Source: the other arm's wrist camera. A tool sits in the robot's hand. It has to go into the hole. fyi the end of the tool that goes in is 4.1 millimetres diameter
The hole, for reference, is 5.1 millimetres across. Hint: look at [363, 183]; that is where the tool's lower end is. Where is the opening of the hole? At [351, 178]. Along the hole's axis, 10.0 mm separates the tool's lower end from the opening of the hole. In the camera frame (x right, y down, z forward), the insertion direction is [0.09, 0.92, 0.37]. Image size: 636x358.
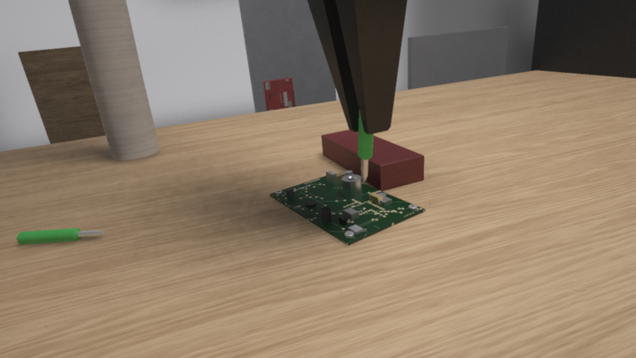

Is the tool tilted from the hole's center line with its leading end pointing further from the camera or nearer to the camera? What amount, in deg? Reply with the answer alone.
further, 8 degrees
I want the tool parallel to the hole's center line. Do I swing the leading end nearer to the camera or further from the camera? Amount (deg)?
nearer, 8 degrees
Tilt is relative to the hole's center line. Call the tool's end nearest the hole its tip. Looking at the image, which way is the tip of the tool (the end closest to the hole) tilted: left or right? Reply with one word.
left
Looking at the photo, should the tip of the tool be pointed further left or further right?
It should be pointed further right.
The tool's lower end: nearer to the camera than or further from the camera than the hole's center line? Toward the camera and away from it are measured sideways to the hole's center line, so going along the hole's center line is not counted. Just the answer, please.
nearer
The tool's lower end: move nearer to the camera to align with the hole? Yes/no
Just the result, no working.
no
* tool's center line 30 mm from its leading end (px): [365, 138]
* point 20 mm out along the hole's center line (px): [349, 151]
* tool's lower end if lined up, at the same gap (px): [350, 164]
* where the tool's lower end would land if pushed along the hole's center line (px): [364, 198]
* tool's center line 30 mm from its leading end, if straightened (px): [361, 136]
